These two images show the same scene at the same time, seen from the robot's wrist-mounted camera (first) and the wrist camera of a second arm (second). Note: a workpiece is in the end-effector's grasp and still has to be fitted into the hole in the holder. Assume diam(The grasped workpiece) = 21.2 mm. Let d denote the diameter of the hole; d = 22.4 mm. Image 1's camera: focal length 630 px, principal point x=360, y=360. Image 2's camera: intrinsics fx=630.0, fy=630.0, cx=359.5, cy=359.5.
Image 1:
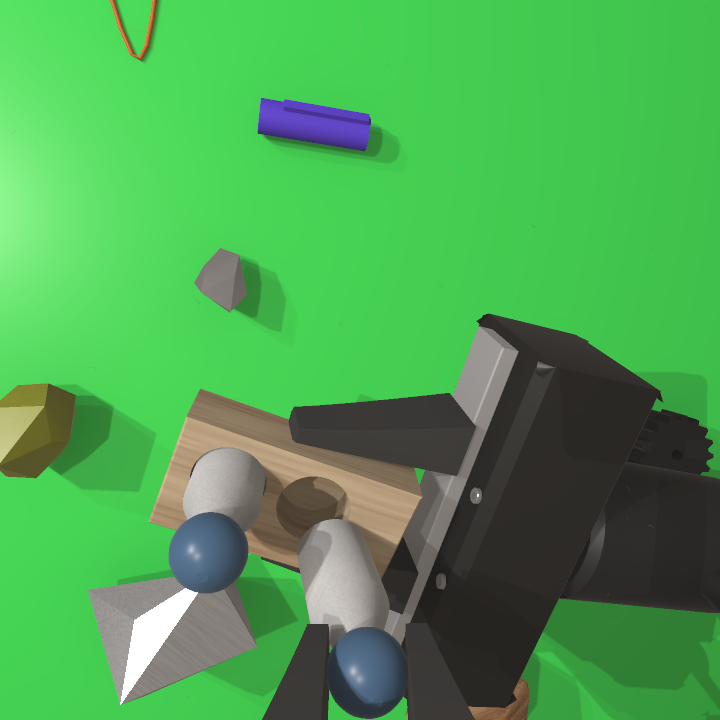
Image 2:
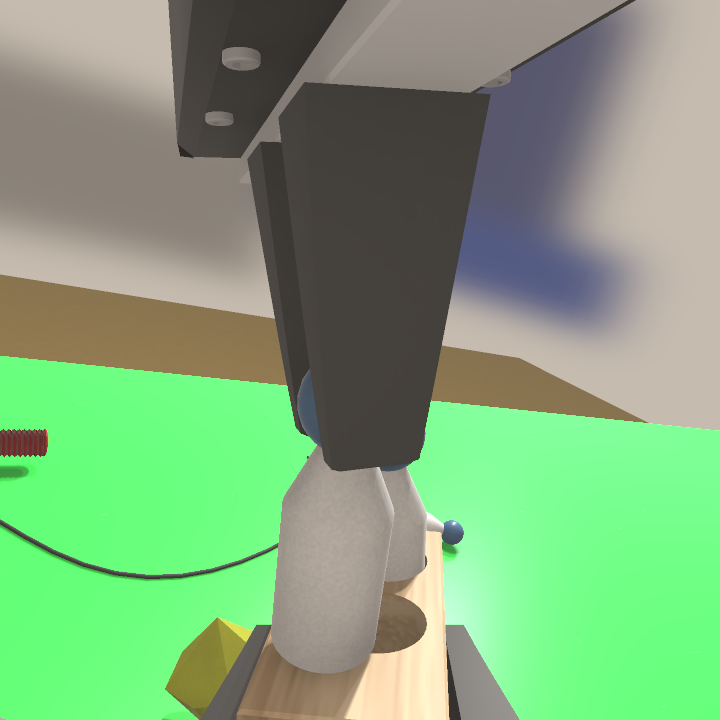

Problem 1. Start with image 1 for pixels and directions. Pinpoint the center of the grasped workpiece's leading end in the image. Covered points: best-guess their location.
x=331, y=549
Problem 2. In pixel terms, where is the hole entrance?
x=313, y=509
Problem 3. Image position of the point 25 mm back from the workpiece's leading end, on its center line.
x=346, y=600
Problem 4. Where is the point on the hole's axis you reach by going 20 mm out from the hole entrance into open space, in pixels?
x=312, y=549
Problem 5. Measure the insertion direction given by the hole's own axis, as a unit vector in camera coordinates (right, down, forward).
[-0.06, -0.33, 0.94]
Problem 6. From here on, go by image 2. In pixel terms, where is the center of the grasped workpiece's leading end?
x=323, y=634
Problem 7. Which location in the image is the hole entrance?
x=375, y=620
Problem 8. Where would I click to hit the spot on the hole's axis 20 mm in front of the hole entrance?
x=377, y=534
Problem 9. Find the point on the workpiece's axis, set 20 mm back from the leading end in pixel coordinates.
x=333, y=550
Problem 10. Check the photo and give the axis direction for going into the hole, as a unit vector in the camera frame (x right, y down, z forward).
[-0.02, 0.98, 0.20]
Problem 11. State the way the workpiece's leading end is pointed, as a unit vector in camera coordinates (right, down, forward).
[-0.12, 0.94, 0.32]
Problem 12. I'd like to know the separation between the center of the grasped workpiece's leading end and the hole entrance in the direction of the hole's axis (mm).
2 mm
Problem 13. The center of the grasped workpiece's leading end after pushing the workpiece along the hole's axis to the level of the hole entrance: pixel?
x=323, y=644
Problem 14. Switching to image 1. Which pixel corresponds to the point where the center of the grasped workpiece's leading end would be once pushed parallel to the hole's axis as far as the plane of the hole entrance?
x=331, y=544
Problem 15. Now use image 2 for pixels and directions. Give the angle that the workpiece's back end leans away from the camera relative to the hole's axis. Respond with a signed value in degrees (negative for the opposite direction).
-7
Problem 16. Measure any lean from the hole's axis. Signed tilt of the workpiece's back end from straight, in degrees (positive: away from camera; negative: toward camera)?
-7°
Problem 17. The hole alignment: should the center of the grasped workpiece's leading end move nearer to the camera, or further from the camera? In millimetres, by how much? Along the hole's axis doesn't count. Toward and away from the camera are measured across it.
further, 9 mm
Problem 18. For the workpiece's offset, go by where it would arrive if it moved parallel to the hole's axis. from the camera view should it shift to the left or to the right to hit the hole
to the right
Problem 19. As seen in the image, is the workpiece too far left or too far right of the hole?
Too far left
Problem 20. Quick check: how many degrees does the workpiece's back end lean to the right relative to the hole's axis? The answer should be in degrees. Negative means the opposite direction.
6
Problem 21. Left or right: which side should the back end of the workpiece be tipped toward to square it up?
Left
